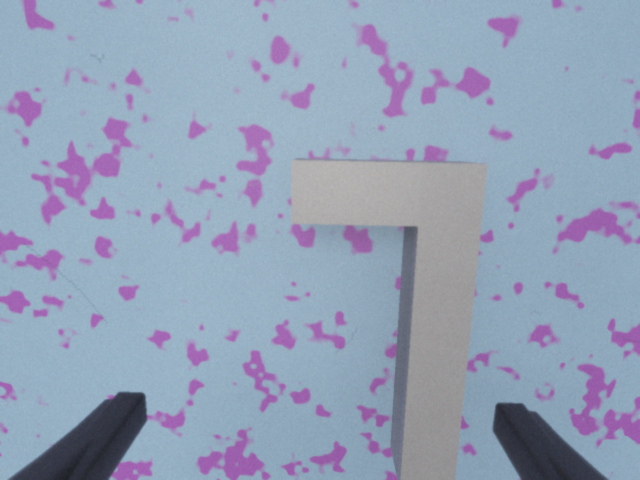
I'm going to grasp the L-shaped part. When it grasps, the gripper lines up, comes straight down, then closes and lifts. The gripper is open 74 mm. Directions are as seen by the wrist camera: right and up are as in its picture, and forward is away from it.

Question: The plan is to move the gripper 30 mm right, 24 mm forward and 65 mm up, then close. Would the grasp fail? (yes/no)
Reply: yes

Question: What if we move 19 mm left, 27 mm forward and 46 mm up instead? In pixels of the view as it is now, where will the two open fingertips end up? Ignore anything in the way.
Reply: (117, 203) and (383, 210)

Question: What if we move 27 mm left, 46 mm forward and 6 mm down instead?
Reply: (121, 368) and (349, 374)
